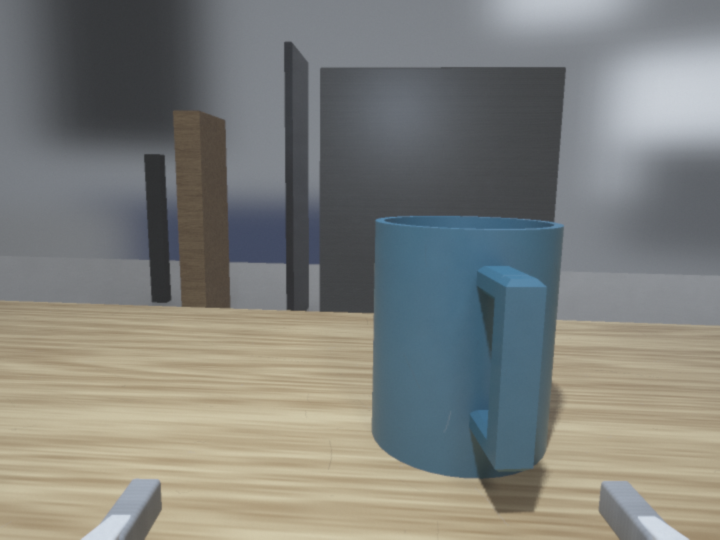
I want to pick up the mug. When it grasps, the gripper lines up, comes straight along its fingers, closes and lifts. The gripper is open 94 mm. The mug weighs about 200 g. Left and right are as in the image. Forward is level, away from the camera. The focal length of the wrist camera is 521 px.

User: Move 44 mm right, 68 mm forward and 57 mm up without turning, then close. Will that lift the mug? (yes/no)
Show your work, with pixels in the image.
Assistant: Open fingertips: [368, 213] and [654, 216]
Their height above the table: 96 mm
Way in: clear.
Between the pads: nothing. They close 15 mm to the side of it.
Answer: no

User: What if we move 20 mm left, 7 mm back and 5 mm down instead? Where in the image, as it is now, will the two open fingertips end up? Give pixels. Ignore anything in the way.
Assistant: [54, 535] and [515, 536]

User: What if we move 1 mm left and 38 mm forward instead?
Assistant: [207, 414] and [535, 417]
